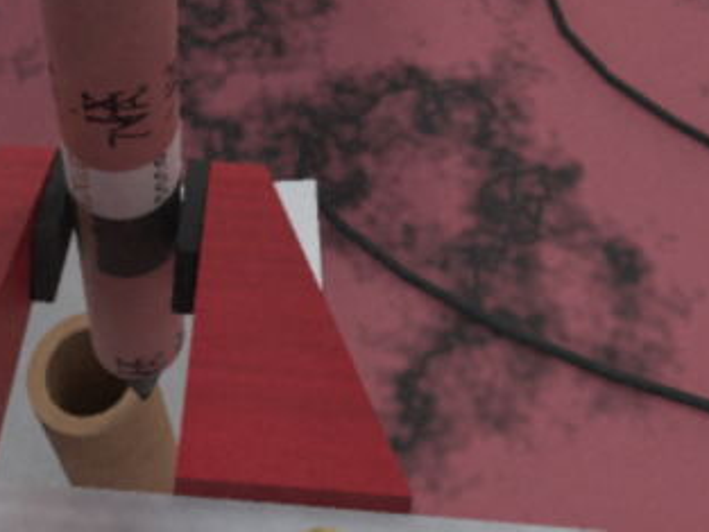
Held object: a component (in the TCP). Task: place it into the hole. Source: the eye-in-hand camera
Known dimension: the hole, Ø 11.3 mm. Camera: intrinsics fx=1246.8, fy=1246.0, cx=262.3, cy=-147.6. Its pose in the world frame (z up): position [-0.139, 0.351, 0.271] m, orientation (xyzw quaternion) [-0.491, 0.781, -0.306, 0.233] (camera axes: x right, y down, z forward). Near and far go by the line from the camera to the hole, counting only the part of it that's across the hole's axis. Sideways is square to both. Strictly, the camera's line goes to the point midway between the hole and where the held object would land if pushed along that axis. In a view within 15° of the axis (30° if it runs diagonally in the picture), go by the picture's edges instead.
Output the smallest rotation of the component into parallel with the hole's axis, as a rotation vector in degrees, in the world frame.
[-5, 3, 0]
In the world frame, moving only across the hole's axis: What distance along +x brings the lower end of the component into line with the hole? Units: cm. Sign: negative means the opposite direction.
0.62
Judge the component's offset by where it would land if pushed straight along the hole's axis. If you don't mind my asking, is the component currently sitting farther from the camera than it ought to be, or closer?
closer
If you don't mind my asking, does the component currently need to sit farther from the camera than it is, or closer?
farther
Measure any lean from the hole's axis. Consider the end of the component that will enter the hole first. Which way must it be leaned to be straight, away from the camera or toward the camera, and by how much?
Toward the camera, 3°
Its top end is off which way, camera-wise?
Toward the camera.
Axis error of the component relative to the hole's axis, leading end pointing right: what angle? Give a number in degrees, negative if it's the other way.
-5
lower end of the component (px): (144, 396)
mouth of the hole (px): (88, 370)
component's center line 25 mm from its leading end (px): (136, 310)
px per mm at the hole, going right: 8.2
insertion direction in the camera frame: [0.06, 0.71, 0.70]
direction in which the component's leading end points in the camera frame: [-0.03, 0.69, 0.72]
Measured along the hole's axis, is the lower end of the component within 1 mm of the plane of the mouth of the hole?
yes
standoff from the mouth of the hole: 0.02 cm
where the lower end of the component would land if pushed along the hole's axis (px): (144, 396)
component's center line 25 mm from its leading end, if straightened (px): (115, 306)
